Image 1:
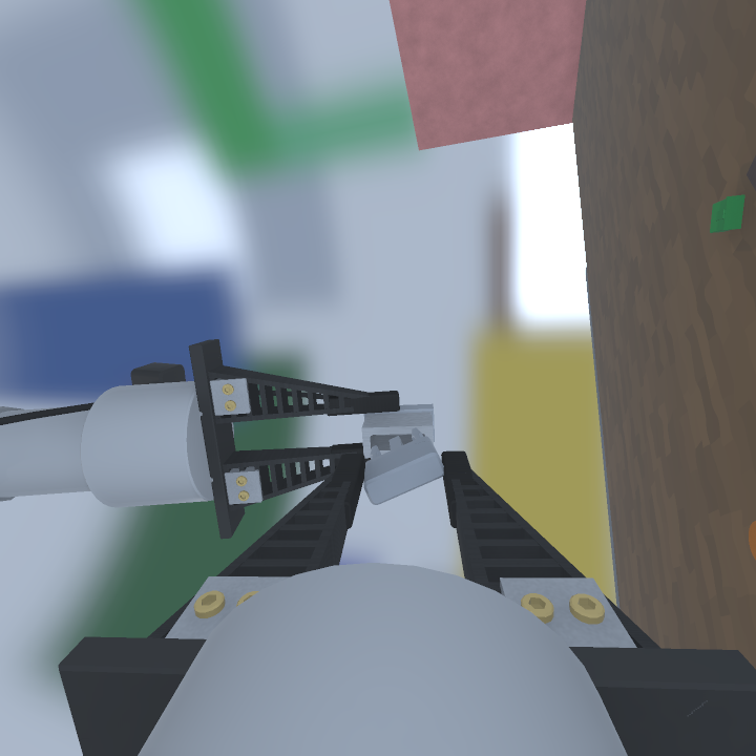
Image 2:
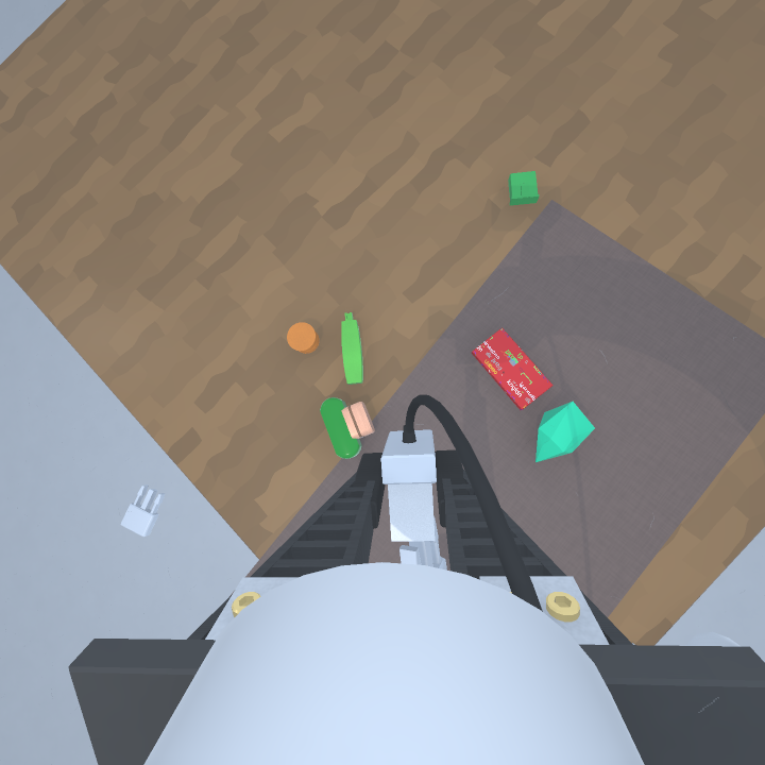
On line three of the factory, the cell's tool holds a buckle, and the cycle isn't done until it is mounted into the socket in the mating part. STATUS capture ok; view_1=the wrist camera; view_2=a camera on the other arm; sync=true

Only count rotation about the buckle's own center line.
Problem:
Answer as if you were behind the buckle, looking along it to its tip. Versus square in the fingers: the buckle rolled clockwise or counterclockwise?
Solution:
counterclockwise
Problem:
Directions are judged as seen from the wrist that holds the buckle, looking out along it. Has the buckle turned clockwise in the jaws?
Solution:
no
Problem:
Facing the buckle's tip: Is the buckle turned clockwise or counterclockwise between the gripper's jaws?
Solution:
clockwise
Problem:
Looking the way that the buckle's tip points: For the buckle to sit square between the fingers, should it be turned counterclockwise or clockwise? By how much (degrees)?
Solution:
clockwise, 21°
